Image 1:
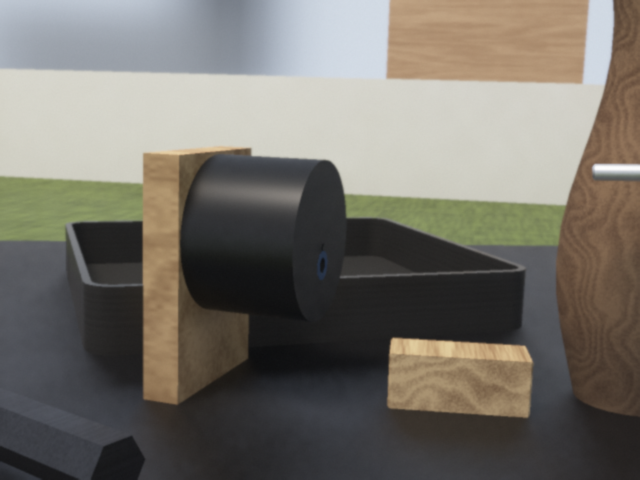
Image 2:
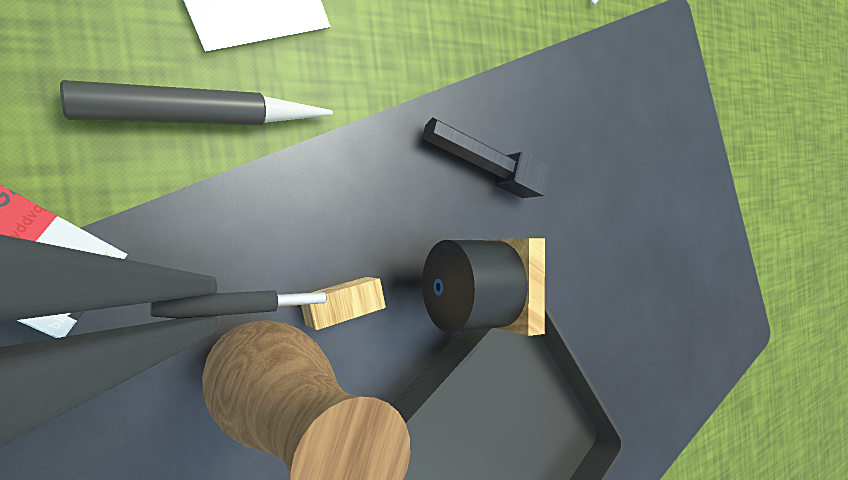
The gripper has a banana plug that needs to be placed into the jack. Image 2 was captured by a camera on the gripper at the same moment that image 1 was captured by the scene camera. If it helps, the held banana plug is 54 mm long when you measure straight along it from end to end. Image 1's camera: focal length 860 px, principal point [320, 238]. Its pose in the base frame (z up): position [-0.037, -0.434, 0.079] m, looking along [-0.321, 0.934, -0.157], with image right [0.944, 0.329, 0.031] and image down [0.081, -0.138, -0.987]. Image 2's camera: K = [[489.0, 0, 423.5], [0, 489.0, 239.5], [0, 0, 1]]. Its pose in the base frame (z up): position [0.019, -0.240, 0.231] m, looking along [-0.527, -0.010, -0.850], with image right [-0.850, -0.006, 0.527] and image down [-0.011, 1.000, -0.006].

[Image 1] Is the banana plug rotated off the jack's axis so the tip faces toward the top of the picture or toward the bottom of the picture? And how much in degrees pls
Down, 3 degrees
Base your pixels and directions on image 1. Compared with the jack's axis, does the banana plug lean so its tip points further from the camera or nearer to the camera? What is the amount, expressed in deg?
0 degrees
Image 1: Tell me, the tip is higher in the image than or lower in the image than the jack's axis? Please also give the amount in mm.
Higher, 28 mm
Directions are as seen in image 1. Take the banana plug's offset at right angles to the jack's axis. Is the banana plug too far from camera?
No
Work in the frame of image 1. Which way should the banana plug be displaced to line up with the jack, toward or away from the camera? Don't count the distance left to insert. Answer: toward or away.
away
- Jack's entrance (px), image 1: [322, 265]
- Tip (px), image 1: [592, 172]
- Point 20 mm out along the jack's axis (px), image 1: [394, 272]
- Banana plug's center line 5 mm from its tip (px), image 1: [614, 172]
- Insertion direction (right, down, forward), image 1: [-0.94, -0.08, 0.32]
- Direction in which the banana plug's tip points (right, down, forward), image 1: [-0.95, -0.04, 0.32]
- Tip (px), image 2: [325, 297]
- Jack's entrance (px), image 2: [438, 287]
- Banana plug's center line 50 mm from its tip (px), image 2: [167, 307]
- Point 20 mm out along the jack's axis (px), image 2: [401, 288]
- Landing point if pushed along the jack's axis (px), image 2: [475, 289]
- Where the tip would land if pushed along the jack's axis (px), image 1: [324, 157]
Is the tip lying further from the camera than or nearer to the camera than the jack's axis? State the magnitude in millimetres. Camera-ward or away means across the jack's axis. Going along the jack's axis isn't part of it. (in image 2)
Nearer, 29 mm
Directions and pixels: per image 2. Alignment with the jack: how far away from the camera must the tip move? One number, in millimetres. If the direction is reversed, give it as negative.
29
